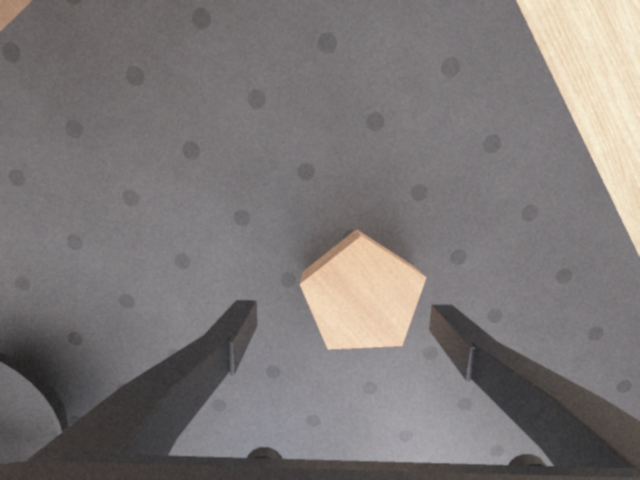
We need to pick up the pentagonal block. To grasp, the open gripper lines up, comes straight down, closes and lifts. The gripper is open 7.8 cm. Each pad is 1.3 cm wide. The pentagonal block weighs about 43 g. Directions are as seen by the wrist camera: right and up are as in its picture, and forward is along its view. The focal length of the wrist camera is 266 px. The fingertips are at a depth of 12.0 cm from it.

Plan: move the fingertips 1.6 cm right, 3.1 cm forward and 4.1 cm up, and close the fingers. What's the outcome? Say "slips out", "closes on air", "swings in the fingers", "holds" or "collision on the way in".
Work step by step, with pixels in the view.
Open fingertips: [298, 226] and [436, 229]
Their height above the table: 1.3 cm
Way in: clear.
The fingers overlap it by 0.9 cm from their tips.
They meet a corner or a slope.
That's too steep for friction to hold.
Answer: slips out

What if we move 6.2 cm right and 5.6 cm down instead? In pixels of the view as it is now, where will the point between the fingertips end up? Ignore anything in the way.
[480, 438]

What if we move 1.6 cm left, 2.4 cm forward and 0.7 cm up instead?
[309, 288]

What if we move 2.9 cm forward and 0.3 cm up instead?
[338, 295]

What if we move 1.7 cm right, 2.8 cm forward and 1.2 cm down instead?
[368, 322]
